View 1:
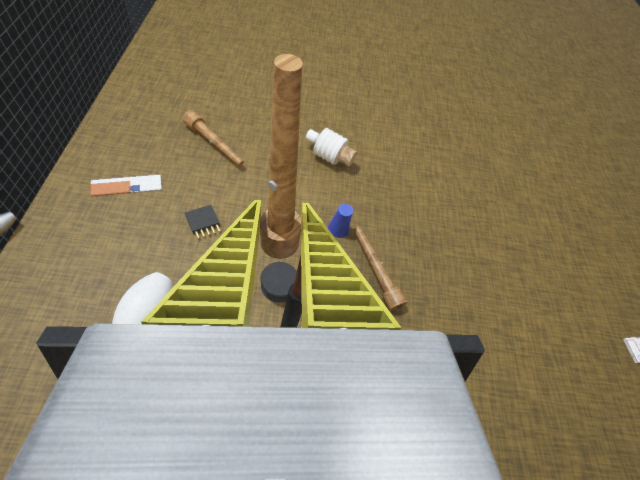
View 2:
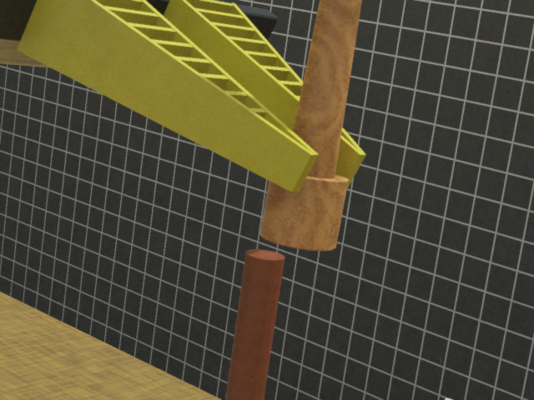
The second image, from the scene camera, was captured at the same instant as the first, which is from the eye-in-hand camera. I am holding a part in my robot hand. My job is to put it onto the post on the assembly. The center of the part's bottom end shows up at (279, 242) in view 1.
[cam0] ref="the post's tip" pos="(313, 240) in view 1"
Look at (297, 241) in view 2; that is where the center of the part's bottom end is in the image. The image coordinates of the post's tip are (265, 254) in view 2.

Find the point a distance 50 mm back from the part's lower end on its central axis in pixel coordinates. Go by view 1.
(283, 168)

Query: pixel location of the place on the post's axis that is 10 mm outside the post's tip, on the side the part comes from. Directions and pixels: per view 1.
(316, 229)

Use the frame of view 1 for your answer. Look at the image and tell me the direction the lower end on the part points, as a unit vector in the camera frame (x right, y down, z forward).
[-0.12, 0.52, 0.85]

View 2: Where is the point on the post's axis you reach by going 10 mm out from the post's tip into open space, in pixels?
(271, 210)

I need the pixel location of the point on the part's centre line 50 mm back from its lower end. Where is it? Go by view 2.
(336, 24)

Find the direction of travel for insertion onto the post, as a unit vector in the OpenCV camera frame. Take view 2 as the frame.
[-0.14, 0.97, 0.19]

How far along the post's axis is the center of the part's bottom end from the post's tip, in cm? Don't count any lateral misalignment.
0.06 cm

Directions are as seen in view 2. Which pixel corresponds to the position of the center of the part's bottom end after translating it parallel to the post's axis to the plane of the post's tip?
(297, 243)

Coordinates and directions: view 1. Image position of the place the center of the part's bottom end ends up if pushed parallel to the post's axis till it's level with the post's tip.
(279, 242)

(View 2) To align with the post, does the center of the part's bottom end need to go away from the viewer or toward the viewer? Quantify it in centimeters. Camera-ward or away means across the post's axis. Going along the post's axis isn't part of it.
toward, 1.46 cm

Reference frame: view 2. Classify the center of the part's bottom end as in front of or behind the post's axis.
behind

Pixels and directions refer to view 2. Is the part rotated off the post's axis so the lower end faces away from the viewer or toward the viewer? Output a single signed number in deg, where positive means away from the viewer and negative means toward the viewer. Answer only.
-2

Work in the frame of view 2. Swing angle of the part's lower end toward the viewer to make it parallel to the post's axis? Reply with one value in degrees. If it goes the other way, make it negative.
-2

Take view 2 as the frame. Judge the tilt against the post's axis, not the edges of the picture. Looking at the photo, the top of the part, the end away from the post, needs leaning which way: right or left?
left

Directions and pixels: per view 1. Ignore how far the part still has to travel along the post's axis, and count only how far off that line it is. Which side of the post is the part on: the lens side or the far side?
the lens side

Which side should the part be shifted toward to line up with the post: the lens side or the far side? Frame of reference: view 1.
the far side
